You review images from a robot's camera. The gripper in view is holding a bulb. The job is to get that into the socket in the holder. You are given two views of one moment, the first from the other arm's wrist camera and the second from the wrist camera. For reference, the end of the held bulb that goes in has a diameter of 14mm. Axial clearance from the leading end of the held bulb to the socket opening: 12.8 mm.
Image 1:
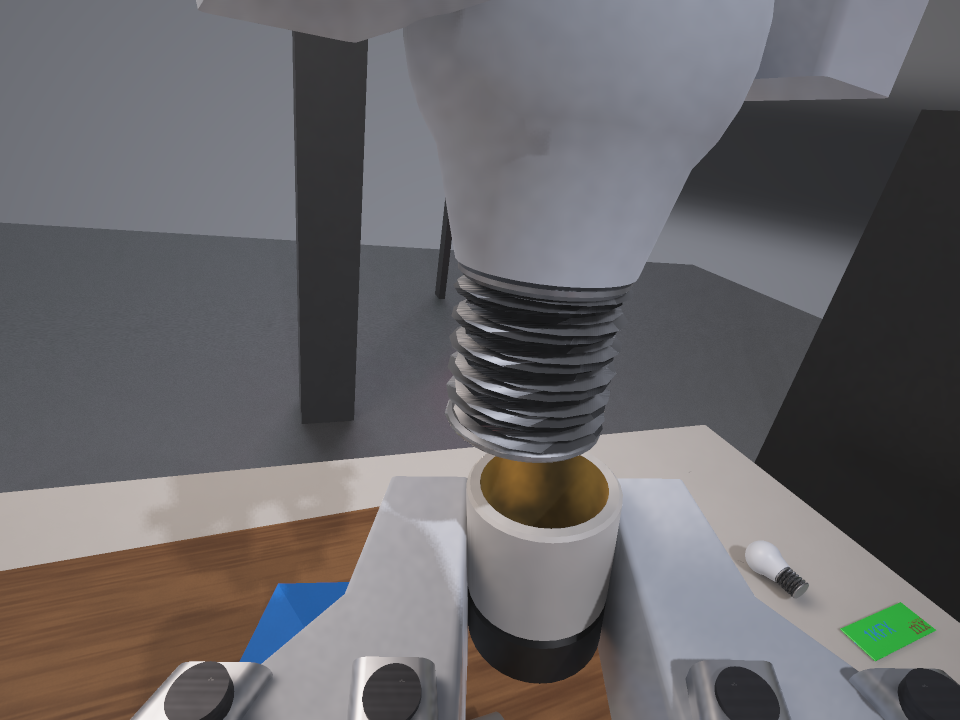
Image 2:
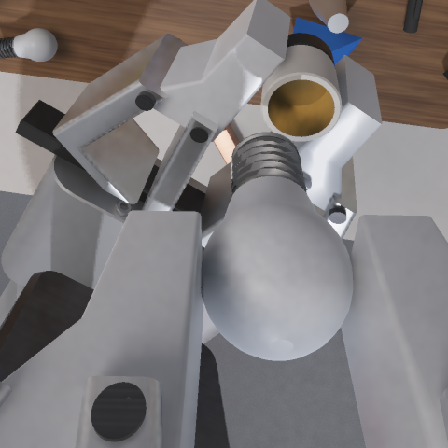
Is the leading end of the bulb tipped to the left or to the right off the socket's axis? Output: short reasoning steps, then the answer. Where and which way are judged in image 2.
Leading end at (265, 158)
30 mm back along its center line: (275, 283)
If it were straight, that would be at (256, 281)
The difference has a component of 19.6 px to the right
At about 6.86 px/mm, that's 19.6 / 6.86 = 2.9 mm
Its back end leans asin(2.9 / 30) = 6° that way, so its leading end points to the left
Answer: left
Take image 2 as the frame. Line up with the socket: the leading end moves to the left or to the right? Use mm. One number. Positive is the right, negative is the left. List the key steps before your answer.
Leading end at (265, 158), socket at (300, 109)
Gap along the axis ≈ 12.8 mm
Pushed straight in, it lands at (267, 124)
Its miss has a component of 32.6 px to the left
Scale that way ≈ 4.57 px/mm
Offset = 32.6 / 4.57 = 7.1 mm
Answer: 7.1
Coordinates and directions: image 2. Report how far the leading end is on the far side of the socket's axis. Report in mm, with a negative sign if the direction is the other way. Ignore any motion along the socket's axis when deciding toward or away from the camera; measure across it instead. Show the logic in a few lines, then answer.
Image 2: leading end at (265, 158), socket at (300, 109)
Image 1: leading end at (522, 421), socket at (543, 482)
Let g be the gap along the axis, d the offset away from image 2's camera, and s the offset to the right in image 2
s ≈ -7.1 mm
In image 2 it looks 9.6 mm out along the axis: 0.51 g + 0.86 d + 0.06 s = 9.6
In image 1 it looks 5.0 mm out along the axis: 0.78 g - 0.45 d + 0.44 s = 5.0
Solving: g = 12.8 mm, d = 4.1 mm
Answer: 4.1
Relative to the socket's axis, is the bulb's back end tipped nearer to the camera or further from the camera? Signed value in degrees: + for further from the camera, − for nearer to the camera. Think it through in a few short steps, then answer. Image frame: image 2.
If it were straight, the bulb would be seen about 37° from end-on
It's seen about 37° from end-on
Its back end leans 37 - 37 = 0°
Answer: 0
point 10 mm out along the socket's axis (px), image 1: (549, 405)
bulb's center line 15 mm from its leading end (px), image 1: (547, 250)
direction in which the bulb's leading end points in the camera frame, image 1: [-0.09, 0.91, 0.40]
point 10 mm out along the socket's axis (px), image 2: (301, 134)
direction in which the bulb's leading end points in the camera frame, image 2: [0.02, -0.54, 0.84]
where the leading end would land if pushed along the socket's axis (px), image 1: (517, 530)
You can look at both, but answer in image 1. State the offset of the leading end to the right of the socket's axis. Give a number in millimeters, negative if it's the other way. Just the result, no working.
-2.5
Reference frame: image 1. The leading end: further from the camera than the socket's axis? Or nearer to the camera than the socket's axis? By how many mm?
7.9 mm nearer
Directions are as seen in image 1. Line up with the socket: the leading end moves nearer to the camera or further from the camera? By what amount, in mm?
7.9 mm further
